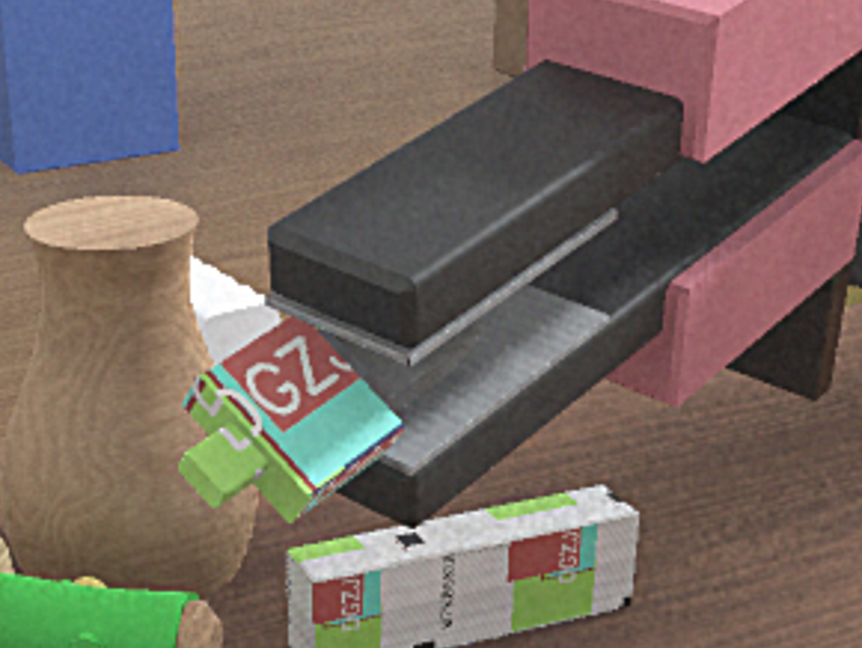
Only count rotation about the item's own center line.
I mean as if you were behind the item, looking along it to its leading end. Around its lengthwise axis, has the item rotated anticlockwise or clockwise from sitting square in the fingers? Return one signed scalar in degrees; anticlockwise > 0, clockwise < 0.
32
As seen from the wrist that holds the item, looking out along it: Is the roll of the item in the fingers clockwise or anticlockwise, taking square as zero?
Anticlockwise
